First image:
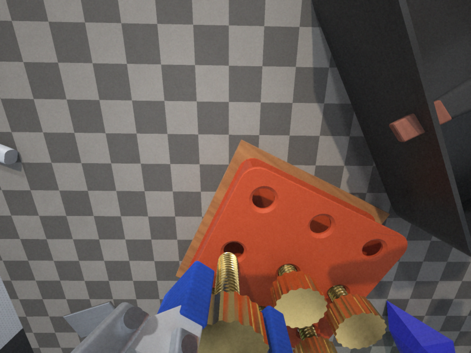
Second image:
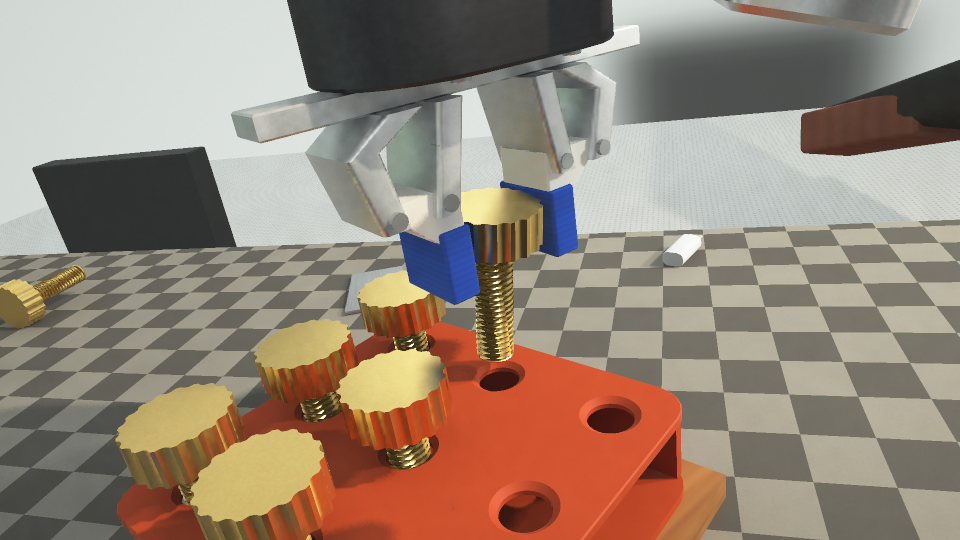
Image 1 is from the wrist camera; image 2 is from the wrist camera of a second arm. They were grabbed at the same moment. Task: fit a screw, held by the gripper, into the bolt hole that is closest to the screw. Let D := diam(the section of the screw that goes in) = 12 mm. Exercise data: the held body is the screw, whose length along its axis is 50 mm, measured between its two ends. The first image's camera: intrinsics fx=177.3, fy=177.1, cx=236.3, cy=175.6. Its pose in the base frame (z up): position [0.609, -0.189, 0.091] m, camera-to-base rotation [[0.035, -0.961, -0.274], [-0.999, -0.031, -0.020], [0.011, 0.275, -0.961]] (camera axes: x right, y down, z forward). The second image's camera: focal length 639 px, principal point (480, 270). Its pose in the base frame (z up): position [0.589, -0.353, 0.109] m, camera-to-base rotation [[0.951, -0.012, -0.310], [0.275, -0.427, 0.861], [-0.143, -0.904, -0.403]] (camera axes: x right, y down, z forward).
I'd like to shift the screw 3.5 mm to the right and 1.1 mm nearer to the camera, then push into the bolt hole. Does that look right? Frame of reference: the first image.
No. Tilt the screw's rear end 7° further from the camera, pivoting on its tip. Then make that move, and slide it straight in.
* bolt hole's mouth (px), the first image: (233, 252)
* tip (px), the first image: (227, 260)
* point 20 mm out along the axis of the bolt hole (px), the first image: (233, 278)
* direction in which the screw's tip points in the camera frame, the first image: [-0.04, -0.16, 0.99]
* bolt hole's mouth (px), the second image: (498, 375)
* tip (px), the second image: (495, 353)
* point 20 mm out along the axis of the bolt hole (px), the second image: (489, 320)
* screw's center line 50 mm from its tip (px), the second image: (491, 205)
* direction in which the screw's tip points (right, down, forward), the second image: [0.03, 0.89, 0.46]
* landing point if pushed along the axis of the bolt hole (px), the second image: (498, 369)
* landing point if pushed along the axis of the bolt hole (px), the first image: (228, 253)
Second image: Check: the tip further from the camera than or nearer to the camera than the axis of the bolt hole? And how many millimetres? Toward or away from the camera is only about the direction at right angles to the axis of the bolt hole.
further, 3.7 mm
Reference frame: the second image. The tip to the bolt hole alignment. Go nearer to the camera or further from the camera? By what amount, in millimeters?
nearer, 3.7 mm
